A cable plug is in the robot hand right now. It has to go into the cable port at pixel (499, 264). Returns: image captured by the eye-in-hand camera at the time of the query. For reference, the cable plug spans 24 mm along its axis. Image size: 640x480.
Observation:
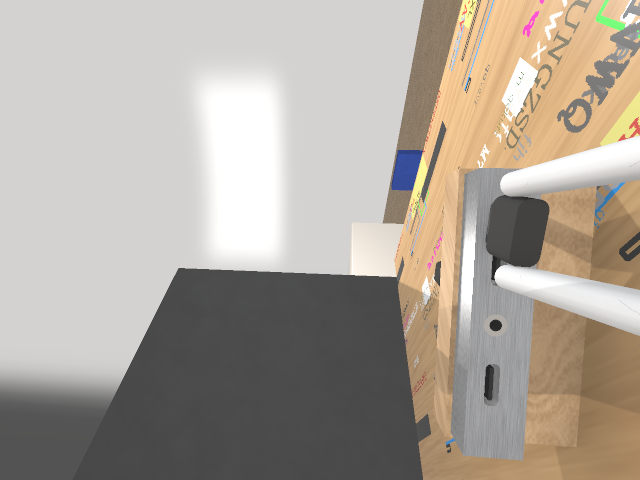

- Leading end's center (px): (494, 223)
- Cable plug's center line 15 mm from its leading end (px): (514, 229)
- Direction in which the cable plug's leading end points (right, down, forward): [0.06, -0.22, 0.97]
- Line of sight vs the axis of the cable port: 29°
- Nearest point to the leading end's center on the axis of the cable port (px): (503, 265)
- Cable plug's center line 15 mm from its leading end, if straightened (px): (514, 223)
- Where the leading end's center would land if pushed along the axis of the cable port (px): (490, 223)
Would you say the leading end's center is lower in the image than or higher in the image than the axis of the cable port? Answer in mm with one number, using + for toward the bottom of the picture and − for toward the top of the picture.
-18.7
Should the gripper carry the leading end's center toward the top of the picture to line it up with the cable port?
No
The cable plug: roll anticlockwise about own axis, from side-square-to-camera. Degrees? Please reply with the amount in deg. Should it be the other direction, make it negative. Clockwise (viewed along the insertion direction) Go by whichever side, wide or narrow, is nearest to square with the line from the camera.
+16
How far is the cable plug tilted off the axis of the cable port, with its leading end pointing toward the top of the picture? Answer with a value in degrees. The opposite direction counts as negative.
+10
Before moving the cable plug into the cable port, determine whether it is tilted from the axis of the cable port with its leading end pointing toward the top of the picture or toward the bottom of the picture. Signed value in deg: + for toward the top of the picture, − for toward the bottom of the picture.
+10
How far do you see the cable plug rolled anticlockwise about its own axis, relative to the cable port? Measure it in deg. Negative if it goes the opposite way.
0
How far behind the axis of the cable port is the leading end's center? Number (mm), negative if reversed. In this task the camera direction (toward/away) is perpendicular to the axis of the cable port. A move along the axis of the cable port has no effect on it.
-6.9
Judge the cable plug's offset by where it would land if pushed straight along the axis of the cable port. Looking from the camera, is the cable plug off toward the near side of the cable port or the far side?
Near side
